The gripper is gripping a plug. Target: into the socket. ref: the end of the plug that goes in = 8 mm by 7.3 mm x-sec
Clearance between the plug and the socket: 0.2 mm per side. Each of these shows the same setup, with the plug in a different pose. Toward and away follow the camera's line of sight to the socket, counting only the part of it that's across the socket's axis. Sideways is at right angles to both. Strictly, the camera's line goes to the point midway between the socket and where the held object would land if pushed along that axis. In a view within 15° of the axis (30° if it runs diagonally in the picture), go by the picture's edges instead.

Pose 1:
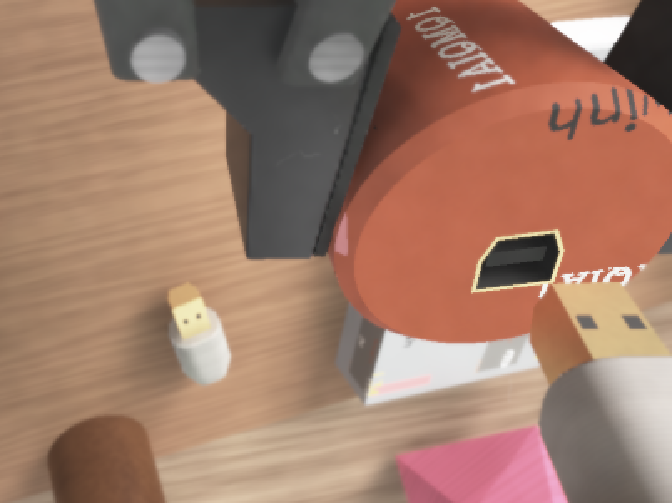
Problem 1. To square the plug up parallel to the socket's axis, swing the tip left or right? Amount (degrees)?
4.8 deg left

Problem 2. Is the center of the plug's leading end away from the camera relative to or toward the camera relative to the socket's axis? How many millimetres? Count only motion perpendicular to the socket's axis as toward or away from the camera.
2.9 mm toward

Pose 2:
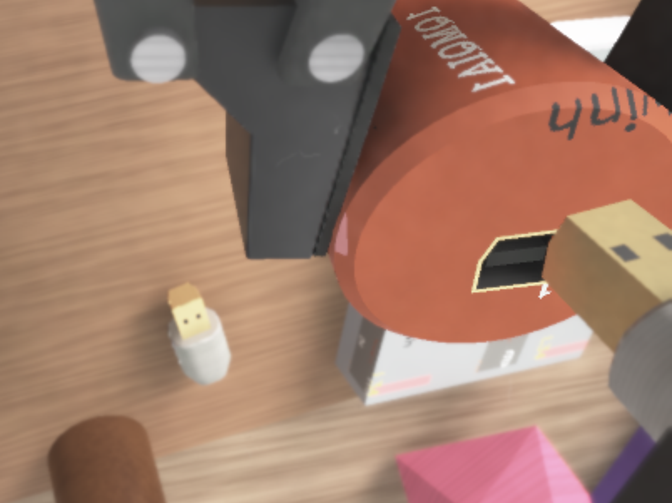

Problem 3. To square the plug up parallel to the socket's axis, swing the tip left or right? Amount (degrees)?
5.9 deg right

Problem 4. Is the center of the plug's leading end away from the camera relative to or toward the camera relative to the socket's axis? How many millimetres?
9.9 mm toward

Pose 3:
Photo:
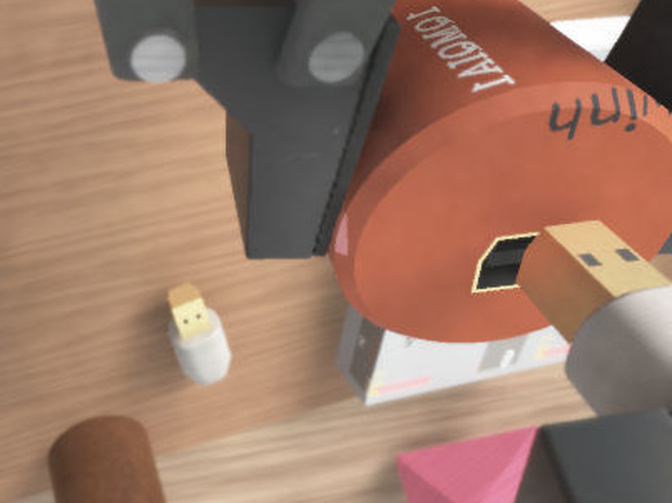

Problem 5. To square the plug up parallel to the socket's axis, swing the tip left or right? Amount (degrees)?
5.1 deg right

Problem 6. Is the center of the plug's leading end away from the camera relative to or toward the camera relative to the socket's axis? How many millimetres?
3.1 mm toward
